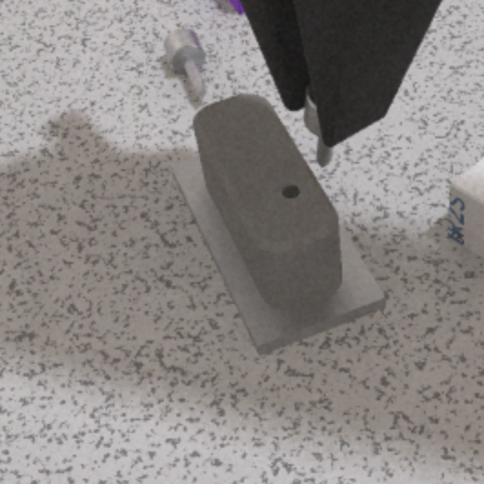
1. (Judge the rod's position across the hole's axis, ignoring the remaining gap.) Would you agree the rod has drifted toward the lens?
No
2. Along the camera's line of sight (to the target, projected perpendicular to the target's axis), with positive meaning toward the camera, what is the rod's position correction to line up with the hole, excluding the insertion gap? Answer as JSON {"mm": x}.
{"mm": 6}
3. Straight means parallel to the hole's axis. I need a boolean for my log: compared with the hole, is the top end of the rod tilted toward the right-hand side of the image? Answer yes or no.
yes
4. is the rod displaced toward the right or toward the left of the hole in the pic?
toward the right
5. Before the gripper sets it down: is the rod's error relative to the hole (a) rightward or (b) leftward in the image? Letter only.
a
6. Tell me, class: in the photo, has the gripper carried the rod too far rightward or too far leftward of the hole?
It has carried it too far rightward.
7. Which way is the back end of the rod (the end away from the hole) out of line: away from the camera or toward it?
Toward it
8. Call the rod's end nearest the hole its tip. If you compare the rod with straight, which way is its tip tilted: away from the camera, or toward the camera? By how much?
Away from the camera, 11 degrees
